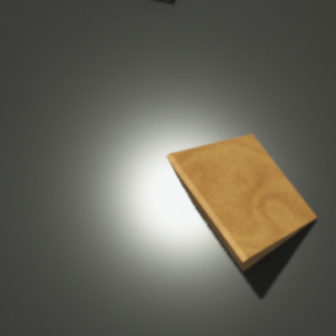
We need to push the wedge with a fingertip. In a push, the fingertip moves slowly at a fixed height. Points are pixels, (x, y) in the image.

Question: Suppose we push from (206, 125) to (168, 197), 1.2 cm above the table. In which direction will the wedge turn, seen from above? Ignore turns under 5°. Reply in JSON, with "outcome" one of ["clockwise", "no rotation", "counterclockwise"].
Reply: {"outcome": "counterclockwise"}
